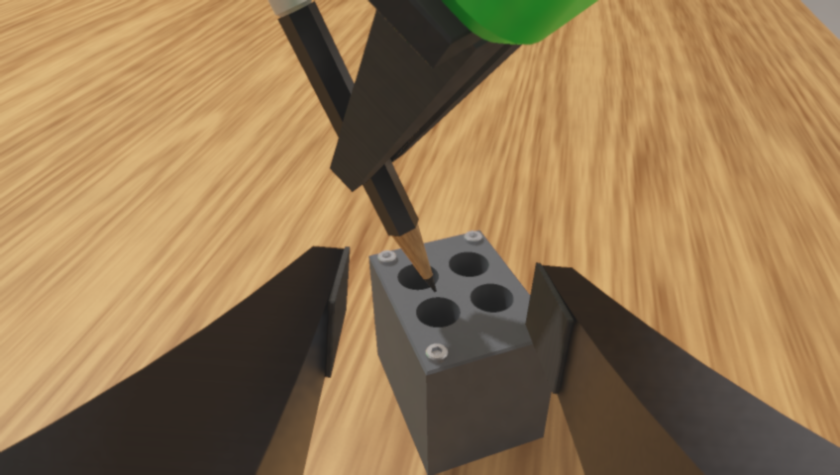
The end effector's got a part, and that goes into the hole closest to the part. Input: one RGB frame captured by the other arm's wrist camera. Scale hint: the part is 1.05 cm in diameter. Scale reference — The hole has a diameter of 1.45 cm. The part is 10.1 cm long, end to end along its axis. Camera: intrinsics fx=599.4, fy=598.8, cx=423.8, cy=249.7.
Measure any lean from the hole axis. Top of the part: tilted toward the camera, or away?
Away

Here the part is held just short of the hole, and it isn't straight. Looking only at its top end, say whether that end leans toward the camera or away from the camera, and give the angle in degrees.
Away from the camera, 8.1°

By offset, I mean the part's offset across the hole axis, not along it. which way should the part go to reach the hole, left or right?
right

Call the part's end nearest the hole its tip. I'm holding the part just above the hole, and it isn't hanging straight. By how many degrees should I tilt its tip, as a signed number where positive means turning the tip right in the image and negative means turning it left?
-22.3°

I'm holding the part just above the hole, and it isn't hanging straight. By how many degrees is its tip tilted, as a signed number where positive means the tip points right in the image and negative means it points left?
22.3°

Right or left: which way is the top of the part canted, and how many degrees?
Left, 22.3 degrees
